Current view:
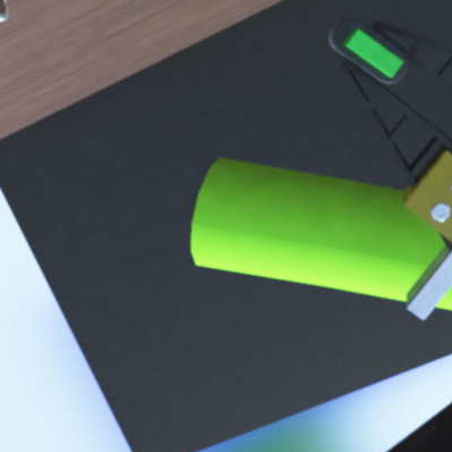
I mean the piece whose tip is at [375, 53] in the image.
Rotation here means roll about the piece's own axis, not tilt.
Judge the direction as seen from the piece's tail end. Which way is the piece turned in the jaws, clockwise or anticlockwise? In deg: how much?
clockwise, 2.7°
